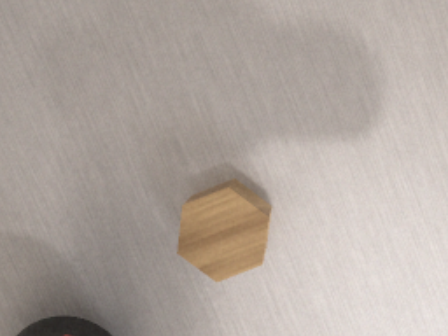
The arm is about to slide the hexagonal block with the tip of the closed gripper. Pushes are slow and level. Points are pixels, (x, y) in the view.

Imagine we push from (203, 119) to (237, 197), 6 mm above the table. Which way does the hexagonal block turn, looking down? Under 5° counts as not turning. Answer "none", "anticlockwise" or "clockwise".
clockwise
